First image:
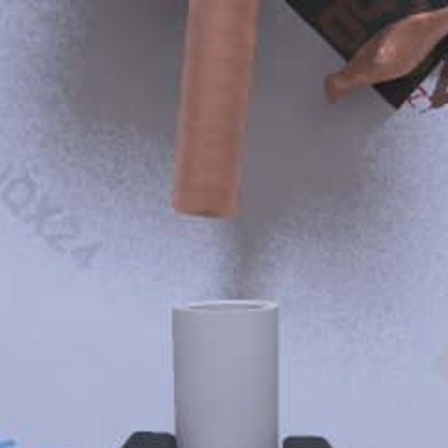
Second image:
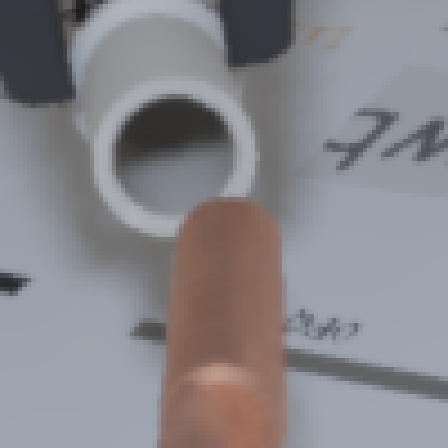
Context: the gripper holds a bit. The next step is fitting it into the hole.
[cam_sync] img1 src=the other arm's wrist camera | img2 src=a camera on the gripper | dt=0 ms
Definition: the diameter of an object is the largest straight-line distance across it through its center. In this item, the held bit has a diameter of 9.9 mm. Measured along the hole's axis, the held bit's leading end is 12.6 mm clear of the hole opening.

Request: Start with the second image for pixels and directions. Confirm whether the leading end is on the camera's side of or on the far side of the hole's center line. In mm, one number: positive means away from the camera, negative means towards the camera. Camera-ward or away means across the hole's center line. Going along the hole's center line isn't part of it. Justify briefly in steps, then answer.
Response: The second image: leading end at (228, 244), hole at (175, 158)
The first image: leading end at (203, 215), hole at (225, 305)
Let g be the gap along the axis, d the offset away from the second image's camera, and s the offset to the right in the second image
s ≈ 2.6 mm
In the second image it looks 8.6 mm out along the axis: 0.31 g + 0.95 d - 0.02 s = 8.6
In the first image it looks 13.1 mm out along the axis: 0.99 g + 0.12 d - 0.01 s = 13.1
Solving: g = 12.7 mm, d = 5.0 mm
Answer: +5.0

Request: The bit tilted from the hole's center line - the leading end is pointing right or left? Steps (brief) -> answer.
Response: Leading end at (228, 244)
30 mm back along its center line: (223, 378)
If it were straight, that would be at (267, 373)
The difference has a component of 43.5 px left
At about 12.54 px/mm, that's 43.5 / 12.54 = 3.5 mm
Its rear end leans asin(3.5 / 30) = 7° that way, so its leading end points right
Answer: Right
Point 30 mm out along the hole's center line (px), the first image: (222, 86)
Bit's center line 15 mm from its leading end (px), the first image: (214, 108)
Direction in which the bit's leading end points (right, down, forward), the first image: [-0.10, 0.96, 0.27]
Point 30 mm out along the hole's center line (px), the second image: (205, 270)
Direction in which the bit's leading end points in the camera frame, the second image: [0.01, -0.52, 0.86]
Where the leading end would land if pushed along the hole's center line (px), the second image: (215, 199)
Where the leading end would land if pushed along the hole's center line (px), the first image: (205, 302)
